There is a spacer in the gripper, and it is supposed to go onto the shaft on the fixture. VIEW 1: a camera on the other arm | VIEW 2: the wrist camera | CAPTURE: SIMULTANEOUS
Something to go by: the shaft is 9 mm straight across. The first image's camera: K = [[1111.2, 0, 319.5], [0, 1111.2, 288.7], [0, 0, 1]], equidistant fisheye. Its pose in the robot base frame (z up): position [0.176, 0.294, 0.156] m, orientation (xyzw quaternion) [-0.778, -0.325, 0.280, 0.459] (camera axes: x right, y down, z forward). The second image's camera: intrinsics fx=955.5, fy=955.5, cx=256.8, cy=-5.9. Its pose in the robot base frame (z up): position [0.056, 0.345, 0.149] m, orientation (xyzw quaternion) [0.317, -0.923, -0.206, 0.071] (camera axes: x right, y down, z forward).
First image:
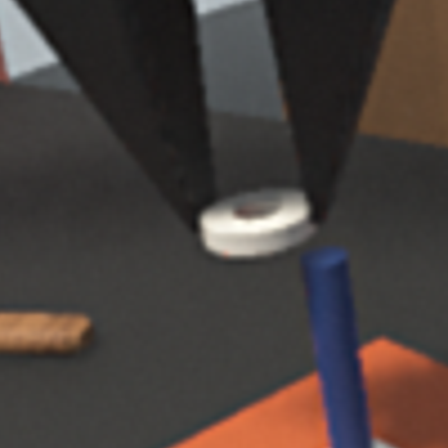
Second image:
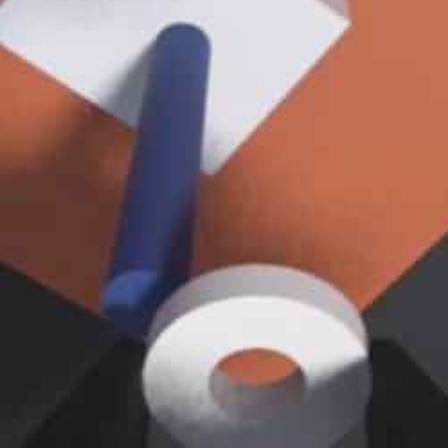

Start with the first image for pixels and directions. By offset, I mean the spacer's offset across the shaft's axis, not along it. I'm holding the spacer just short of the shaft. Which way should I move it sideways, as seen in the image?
Right.

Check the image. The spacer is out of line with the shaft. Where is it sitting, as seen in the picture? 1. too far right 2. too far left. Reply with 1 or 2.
2

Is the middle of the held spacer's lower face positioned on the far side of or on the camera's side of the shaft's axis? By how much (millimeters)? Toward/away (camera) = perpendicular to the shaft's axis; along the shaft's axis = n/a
Far side, 4.3 mm

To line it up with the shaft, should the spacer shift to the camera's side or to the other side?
the camera's side
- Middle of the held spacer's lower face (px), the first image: (261, 232)
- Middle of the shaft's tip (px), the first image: (323, 256)
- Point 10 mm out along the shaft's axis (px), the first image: (316, 207)
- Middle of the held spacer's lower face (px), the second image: (257, 348)
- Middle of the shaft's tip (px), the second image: (144, 304)
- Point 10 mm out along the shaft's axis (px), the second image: (133, 381)
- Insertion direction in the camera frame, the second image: [0.00, -0.42, 0.91]
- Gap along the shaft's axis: 5.0 mm
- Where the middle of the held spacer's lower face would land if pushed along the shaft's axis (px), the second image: (257, 311)
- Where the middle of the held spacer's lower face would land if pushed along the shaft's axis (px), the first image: (265, 256)
